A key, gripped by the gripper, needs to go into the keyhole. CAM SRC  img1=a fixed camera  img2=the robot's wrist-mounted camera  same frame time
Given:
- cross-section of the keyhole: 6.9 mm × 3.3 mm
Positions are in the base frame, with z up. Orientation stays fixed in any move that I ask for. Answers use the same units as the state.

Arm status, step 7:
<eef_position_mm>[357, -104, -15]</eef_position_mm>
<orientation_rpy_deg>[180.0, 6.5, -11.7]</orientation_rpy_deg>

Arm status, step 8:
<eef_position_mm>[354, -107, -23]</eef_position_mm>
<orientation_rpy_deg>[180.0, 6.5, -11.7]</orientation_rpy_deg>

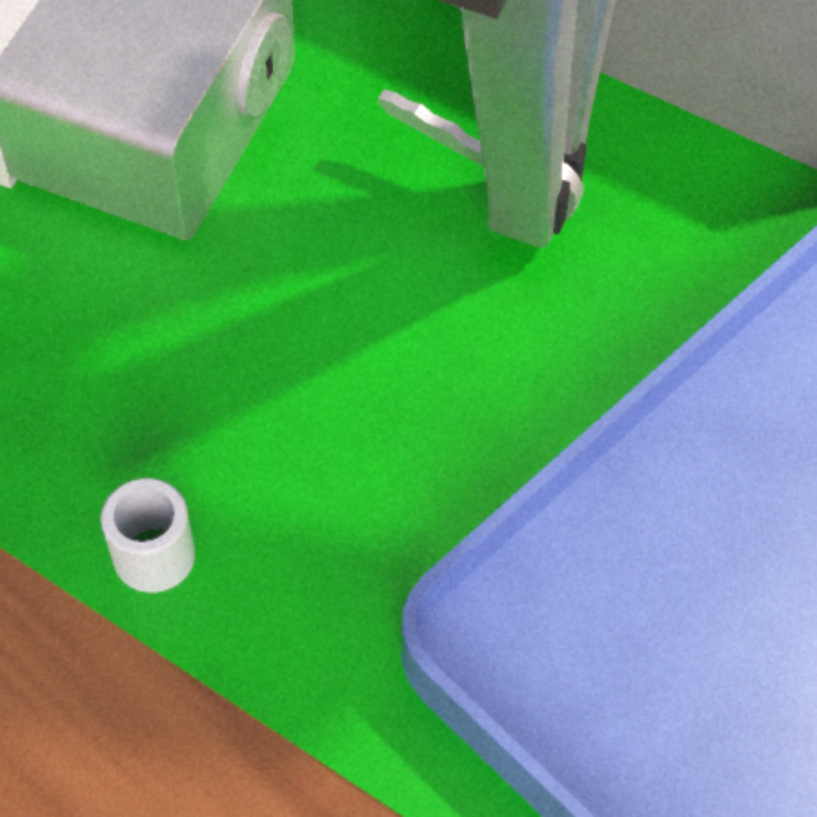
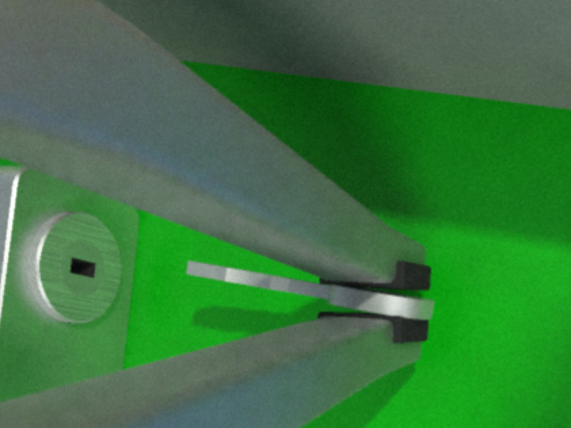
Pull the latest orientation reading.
[180.0, 6.5, -11.7]
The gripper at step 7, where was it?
[357, -104, -15]
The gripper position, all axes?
[354, -107, -23]
